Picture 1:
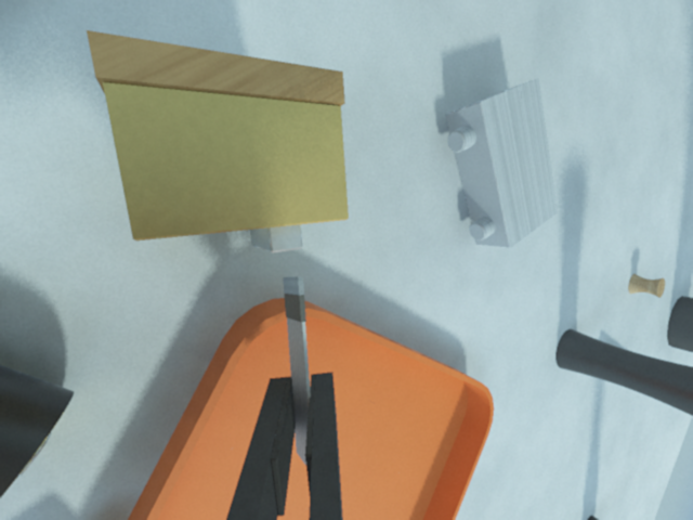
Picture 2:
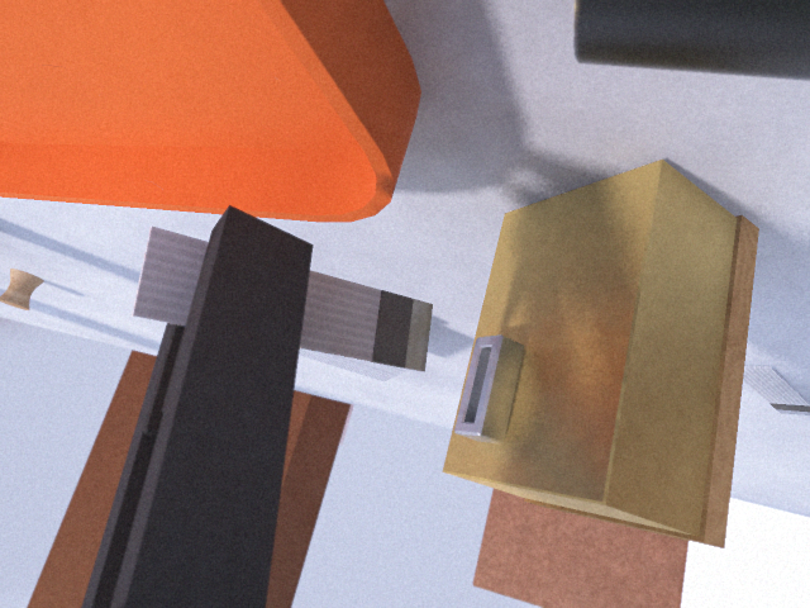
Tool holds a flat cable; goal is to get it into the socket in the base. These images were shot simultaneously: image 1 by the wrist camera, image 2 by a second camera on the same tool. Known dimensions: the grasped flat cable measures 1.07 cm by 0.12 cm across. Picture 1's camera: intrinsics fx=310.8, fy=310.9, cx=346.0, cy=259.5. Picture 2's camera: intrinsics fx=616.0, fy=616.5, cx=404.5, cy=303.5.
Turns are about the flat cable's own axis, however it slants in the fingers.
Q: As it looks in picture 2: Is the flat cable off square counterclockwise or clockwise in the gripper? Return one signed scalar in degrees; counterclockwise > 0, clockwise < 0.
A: -26
